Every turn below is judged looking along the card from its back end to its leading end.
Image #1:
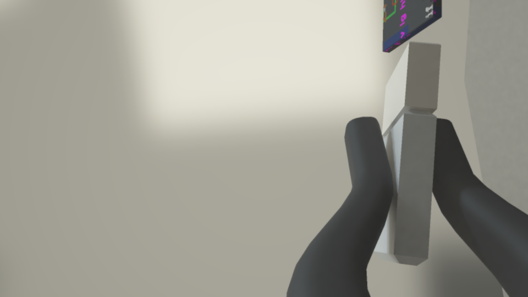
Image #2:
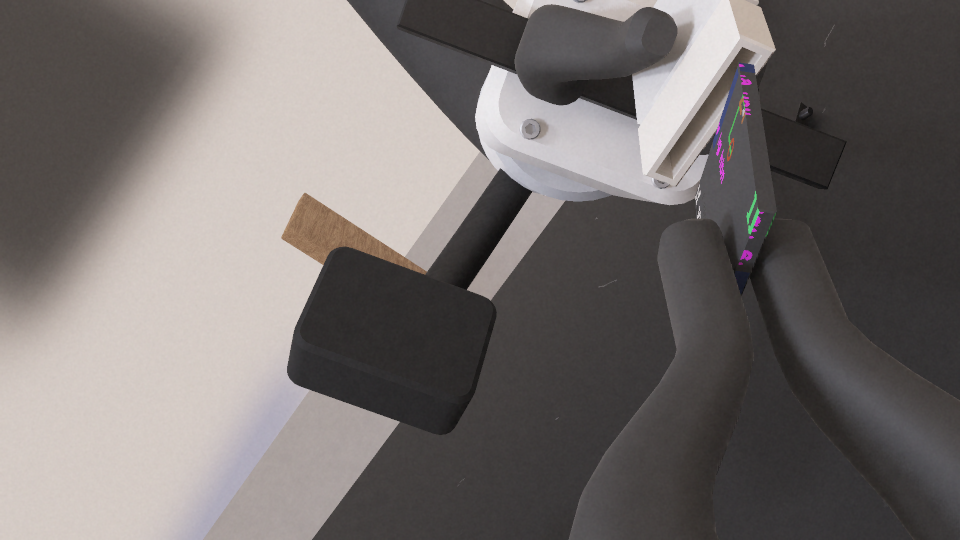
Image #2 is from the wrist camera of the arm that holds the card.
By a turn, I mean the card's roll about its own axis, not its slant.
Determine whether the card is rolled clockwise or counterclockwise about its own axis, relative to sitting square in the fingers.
clockwise
